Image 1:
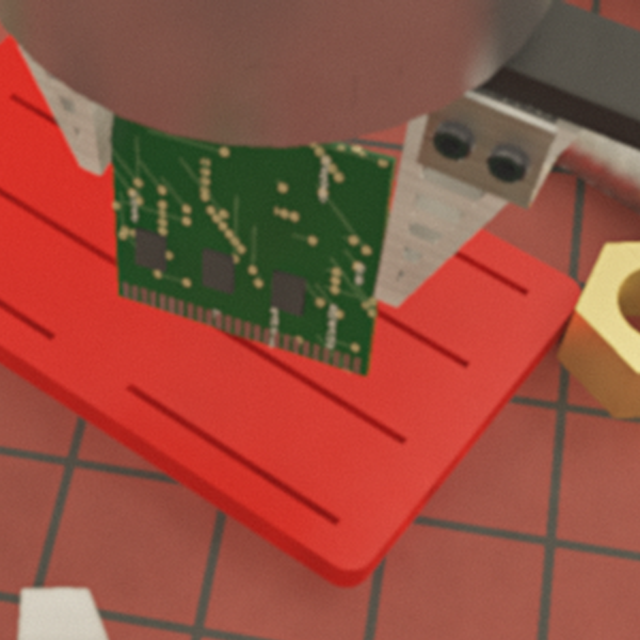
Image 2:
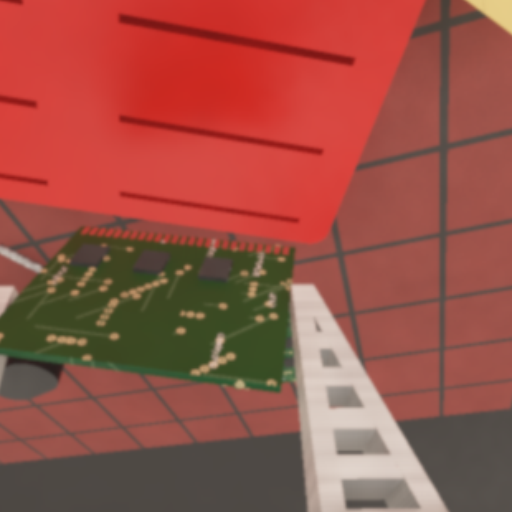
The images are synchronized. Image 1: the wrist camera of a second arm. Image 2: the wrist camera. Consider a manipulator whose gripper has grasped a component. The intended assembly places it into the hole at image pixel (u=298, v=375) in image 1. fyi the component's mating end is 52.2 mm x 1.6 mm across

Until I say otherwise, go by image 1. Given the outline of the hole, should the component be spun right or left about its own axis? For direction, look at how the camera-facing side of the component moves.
Left

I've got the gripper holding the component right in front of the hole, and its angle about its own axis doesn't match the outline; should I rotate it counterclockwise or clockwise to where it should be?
Rotate it 9° clockwise.

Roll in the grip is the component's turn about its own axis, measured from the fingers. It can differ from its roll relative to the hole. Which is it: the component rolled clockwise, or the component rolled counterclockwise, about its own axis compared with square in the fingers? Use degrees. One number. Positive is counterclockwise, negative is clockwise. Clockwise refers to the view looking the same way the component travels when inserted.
-1

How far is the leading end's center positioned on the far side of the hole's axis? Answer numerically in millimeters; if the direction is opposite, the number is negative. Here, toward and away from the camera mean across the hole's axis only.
-9.2

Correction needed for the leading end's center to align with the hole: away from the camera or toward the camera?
Away

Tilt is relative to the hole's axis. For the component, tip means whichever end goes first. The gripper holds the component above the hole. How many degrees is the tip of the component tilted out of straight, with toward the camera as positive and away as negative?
+15°

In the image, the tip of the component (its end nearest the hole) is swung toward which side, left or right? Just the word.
right
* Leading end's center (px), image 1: (239, 334)
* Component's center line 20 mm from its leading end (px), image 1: (242, 244)
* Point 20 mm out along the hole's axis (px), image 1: (306, 316)
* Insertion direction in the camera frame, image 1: [0.02, 0.45, 0.89]
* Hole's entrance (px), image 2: (223, 135)
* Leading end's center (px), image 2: (186, 238)
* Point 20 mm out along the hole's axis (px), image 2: (219, 182)
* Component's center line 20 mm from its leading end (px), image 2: (162, 285)
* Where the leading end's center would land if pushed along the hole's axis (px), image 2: (194, 178)
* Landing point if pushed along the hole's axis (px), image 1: (234, 407)

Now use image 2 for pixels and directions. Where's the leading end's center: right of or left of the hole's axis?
Left

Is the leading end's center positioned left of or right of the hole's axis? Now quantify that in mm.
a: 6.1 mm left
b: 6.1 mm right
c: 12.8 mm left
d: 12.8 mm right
a

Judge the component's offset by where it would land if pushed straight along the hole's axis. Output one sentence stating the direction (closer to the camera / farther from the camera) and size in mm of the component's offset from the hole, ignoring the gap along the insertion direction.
The component is 14.1 mm farther from the camera.
